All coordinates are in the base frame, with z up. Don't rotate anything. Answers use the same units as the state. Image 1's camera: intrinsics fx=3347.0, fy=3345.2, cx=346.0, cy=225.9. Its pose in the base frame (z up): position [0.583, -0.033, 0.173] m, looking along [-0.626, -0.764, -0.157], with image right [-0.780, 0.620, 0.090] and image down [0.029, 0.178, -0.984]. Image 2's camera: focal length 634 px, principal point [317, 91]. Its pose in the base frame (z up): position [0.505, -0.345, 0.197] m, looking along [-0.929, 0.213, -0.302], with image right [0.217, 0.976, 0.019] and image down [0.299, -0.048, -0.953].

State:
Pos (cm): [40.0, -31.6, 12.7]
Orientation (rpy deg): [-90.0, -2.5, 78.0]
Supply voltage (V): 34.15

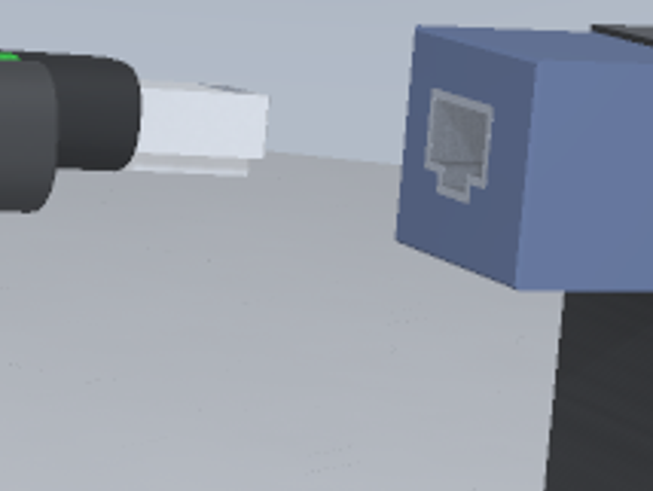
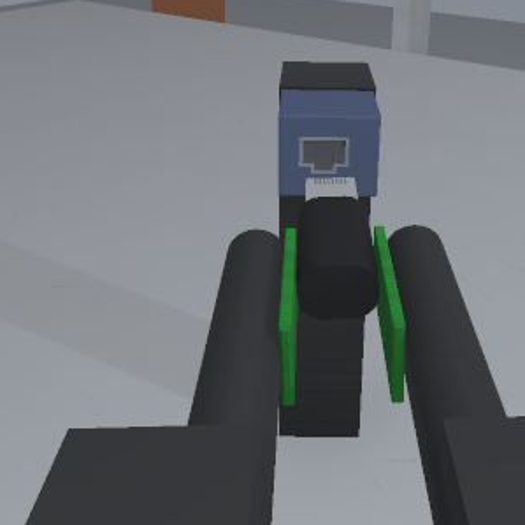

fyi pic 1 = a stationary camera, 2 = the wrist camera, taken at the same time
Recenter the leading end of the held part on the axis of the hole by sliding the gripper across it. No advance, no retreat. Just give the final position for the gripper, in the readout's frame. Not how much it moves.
[40.0, -31.7, 12.6]

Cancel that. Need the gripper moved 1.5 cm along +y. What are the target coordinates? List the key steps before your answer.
Now at [40.0, -31.6, 12.7]
Move by [0.0, 1.5, 0.0]
x: 40.0 + 0.0 = 40.0
y: -31.6 + 1.5 = -30.1
z: 12.7 + 0.0 = 12.7
So: [40.0, -30.1, 12.7]
